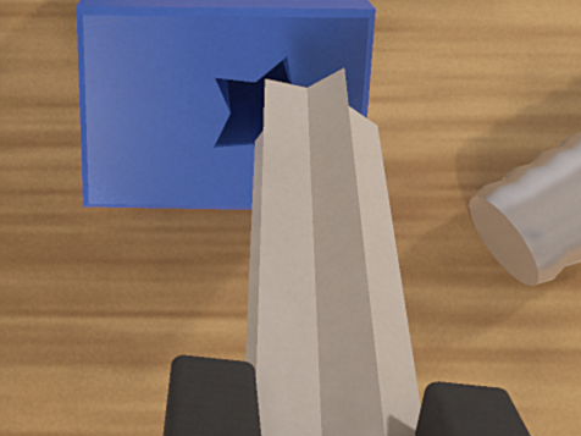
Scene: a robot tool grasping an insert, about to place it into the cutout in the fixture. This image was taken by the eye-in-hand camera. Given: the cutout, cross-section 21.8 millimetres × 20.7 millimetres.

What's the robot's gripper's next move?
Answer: Swing the insert's rear end 9° right and 14° closer to the camera, pivoting on its tip. Roll it 5° counterclockwise, as seen from its rear end. Shift the insert 7.8 mm left and 0.8 mm farther from the camera. Then push it straight in.
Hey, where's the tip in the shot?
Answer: [312, 117]
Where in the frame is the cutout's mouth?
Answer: [264, 113]
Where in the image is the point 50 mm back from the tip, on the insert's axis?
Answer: [323, 352]
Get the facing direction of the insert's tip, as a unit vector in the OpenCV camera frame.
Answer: [0.10, -0.57, 0.82]
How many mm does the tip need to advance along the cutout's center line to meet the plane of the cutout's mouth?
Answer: 10.8 mm
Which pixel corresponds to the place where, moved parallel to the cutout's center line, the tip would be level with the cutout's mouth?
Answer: [305, 98]
